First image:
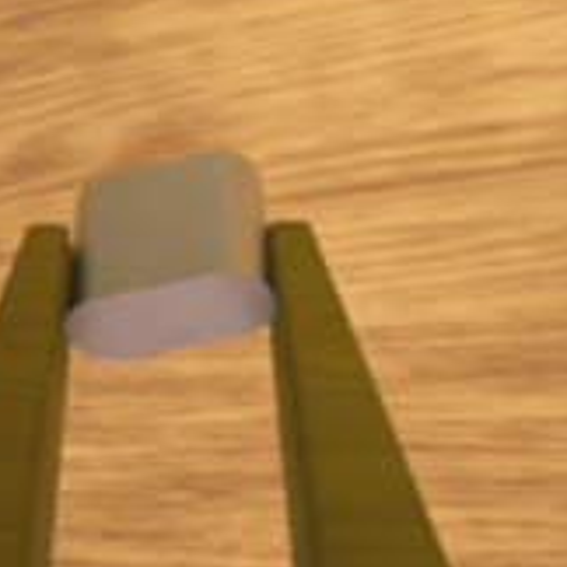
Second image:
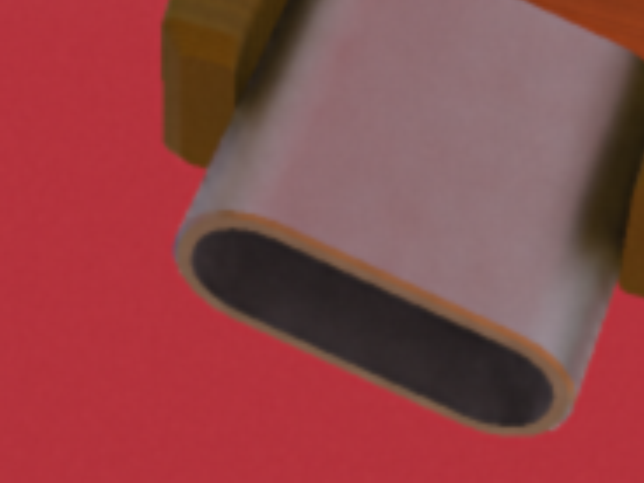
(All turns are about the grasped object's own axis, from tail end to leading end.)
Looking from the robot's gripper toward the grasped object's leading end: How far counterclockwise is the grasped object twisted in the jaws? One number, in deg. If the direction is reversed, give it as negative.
+15
